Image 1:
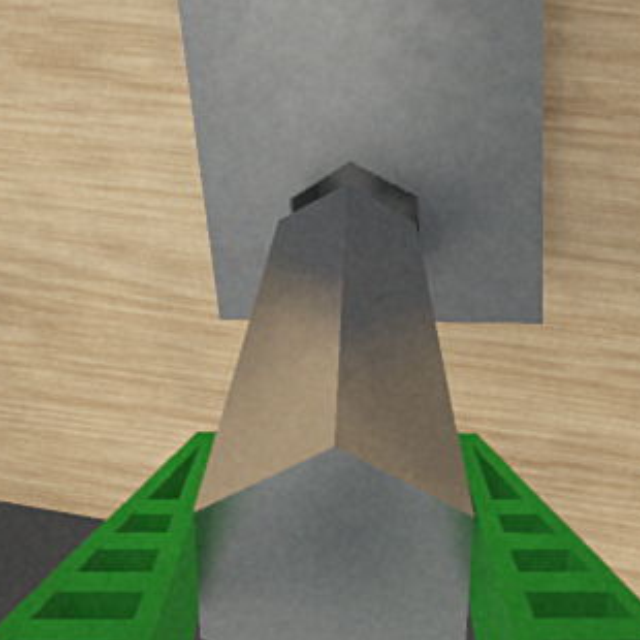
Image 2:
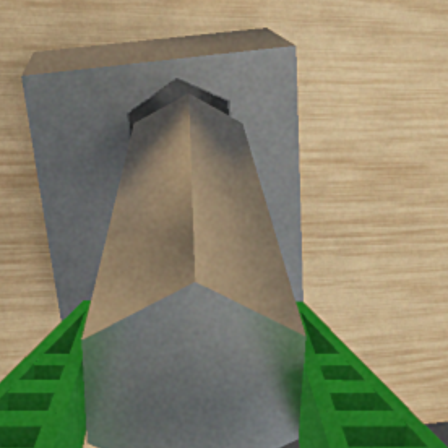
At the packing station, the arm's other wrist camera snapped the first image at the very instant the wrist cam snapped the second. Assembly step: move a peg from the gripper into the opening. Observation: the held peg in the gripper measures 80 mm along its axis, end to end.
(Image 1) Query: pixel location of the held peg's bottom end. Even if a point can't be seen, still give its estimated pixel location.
(346, 258)

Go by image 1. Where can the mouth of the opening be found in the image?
(355, 233)

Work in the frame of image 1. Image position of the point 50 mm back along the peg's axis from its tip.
(340, 403)

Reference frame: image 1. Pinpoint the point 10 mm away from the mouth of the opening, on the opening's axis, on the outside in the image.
(349, 251)

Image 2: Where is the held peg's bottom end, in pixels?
(188, 152)

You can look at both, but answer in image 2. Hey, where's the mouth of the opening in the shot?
(181, 134)

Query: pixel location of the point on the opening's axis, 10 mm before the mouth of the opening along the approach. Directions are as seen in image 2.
(186, 147)

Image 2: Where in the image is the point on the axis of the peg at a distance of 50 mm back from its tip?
(191, 260)

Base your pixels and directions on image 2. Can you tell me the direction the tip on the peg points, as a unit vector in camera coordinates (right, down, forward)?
[-0.04, -0.26, 0.96]

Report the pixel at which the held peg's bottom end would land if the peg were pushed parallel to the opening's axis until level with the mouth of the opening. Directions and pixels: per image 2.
(181, 134)

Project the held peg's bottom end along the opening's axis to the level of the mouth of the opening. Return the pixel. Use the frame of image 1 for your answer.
(355, 233)

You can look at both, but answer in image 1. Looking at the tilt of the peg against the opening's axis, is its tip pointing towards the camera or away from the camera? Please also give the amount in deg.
Away, 2.9 degrees

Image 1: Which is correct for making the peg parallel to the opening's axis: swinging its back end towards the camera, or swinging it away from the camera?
Away

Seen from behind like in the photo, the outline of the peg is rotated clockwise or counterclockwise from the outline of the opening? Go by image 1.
clockwise

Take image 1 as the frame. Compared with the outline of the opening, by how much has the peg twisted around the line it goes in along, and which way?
Clockwise, 4.8°.

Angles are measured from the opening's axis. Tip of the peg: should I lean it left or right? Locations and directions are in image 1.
Right.

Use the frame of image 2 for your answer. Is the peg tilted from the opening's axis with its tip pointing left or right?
Right

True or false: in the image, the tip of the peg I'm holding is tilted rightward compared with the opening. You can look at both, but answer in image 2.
True
